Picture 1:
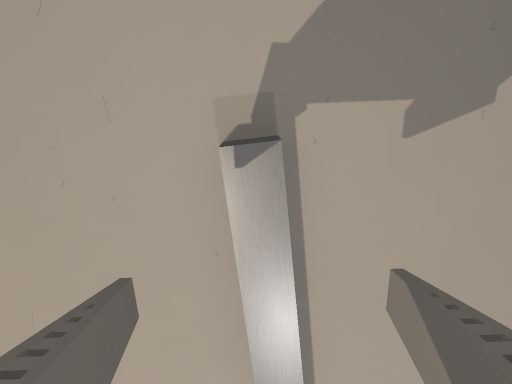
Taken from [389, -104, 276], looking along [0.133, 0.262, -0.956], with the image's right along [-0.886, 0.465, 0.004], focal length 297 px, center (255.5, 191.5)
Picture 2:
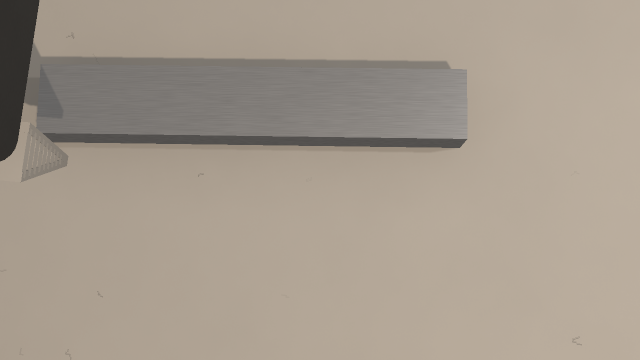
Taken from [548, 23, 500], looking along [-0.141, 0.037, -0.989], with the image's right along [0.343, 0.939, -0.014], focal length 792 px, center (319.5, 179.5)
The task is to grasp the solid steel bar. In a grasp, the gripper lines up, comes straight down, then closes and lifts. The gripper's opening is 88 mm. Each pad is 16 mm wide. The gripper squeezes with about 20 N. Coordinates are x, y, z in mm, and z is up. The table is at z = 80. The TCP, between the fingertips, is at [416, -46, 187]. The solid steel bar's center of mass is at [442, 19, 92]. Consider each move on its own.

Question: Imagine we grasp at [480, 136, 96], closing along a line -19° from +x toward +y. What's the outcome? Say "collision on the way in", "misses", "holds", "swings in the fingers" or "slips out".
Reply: misses

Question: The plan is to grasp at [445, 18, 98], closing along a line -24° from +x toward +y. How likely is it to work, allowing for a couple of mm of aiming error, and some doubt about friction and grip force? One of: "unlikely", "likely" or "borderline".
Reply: borderline

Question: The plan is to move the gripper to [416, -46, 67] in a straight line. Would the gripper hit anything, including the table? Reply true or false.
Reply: true

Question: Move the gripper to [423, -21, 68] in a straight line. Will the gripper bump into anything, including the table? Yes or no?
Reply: Yes
